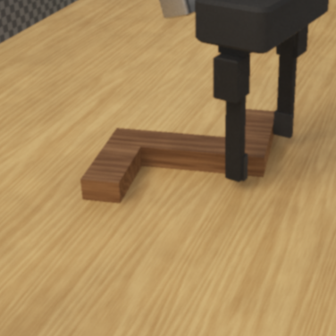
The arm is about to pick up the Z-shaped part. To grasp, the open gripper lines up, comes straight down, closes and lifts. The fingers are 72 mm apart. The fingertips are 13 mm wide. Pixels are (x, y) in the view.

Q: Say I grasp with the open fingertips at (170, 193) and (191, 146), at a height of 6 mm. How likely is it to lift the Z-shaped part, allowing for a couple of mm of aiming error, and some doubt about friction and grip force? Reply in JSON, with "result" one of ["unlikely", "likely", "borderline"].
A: {"result": "borderline"}
